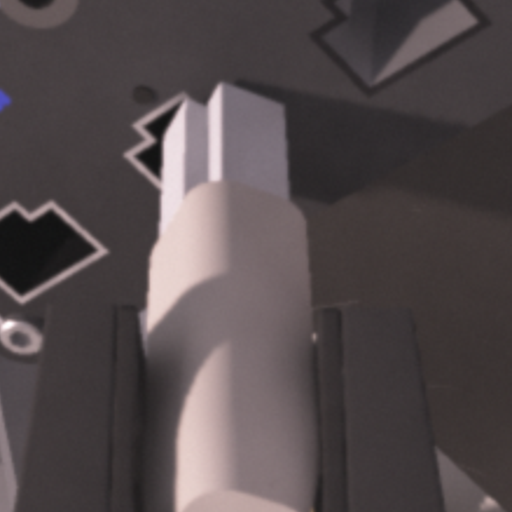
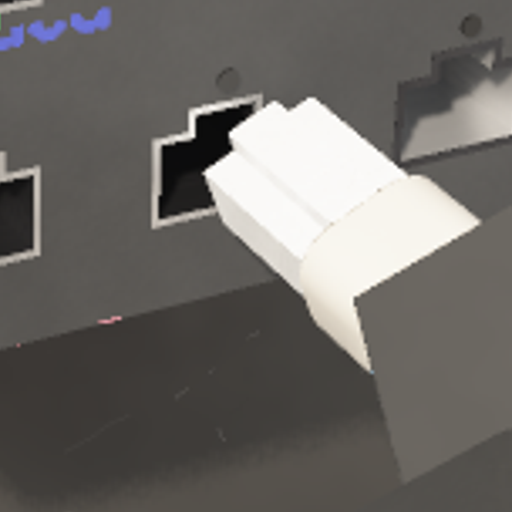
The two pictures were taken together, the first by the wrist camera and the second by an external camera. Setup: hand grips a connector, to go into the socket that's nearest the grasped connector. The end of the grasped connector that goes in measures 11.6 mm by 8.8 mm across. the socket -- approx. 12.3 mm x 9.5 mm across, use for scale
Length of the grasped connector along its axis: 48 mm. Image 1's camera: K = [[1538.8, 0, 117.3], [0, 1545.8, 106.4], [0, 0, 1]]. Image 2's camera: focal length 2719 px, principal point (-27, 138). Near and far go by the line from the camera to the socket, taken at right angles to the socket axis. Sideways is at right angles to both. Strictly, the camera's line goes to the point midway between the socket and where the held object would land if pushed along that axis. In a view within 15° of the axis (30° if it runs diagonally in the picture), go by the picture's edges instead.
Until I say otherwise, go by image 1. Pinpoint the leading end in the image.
(226, 135)
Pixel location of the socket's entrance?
(202, 150)
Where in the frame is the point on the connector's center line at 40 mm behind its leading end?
(229, 461)
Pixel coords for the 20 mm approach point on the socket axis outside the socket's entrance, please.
(172, 292)
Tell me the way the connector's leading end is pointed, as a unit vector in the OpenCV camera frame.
[0.05, -0.61, 0.79]
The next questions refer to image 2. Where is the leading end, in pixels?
(265, 158)
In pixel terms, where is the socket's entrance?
(222, 168)
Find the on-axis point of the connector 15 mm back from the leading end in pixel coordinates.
(369, 249)
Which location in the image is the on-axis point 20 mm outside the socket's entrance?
(343, 280)
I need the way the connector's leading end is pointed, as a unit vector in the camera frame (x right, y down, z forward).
[-0.49, -0.49, 0.72]
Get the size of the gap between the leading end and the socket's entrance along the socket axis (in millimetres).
0.7 mm
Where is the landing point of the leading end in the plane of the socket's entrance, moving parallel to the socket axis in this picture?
(261, 154)
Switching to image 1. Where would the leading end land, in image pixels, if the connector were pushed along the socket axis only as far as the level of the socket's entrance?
(227, 130)
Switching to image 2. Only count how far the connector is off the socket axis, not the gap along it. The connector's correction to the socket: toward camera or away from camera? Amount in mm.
Toward camera, 2.2 mm.
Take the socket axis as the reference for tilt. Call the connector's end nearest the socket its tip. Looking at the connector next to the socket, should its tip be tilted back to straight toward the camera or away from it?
Its tip should be tilted back away from the camera.
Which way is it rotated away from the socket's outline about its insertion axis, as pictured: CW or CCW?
CCW
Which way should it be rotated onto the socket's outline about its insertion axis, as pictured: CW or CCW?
CW
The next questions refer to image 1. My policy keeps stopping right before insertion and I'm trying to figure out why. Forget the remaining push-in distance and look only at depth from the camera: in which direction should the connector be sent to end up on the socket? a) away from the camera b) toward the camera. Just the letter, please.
a
